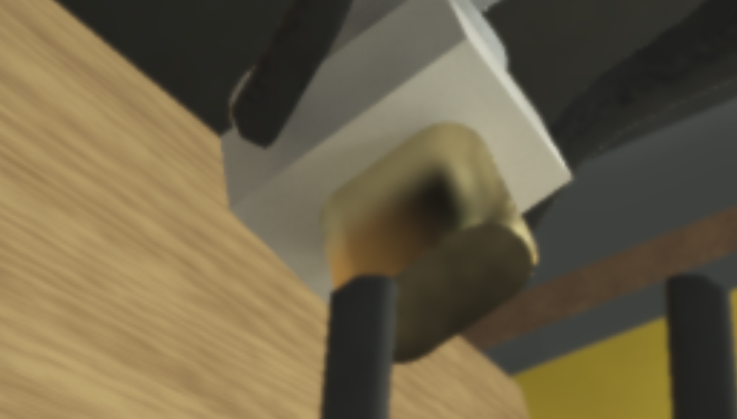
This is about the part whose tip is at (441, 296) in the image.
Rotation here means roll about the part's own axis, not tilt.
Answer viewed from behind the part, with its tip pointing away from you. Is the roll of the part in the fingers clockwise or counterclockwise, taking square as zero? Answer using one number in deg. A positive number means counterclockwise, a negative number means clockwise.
23
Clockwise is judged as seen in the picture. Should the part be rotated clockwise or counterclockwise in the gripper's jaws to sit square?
counterclockwise
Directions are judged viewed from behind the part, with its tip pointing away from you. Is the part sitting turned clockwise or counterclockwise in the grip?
counterclockwise
